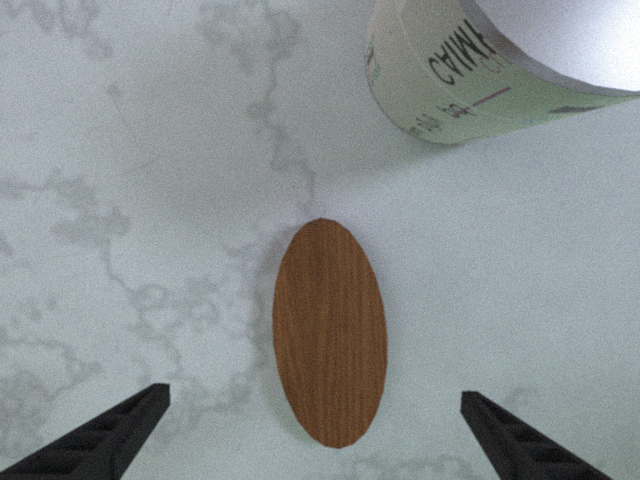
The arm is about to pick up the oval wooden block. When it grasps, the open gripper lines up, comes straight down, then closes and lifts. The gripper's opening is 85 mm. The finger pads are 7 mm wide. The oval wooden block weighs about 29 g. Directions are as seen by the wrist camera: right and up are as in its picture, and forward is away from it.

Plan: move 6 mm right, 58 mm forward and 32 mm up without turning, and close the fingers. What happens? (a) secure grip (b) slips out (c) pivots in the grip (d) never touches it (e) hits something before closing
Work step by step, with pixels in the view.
Open fingertips: (232, 271) and (428, 276)
Their height above the table: 8 mm
Way in: clear.
The fingers overlap it by 4 mm from their tips.
Width at the pads: 42 mm
Once gripped, the pads press on it about 15° from head-on.
Weight: about 29 g
Center of mass: (329, 334), 28 mm horizontally from the middle of where it's gripped
The pads can hold that.
Answer: a

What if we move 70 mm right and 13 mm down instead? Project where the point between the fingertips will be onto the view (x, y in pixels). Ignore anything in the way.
(555, 443)

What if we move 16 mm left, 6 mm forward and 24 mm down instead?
(262, 469)
